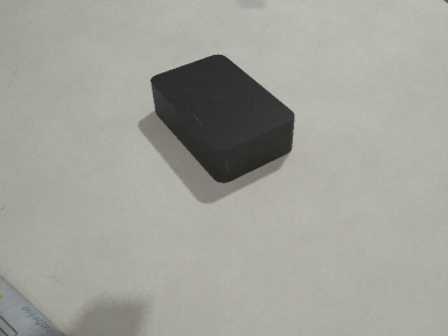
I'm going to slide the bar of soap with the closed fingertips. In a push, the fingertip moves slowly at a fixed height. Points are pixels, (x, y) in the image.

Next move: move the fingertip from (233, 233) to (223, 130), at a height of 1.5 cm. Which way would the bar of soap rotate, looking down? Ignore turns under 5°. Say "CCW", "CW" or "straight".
straight
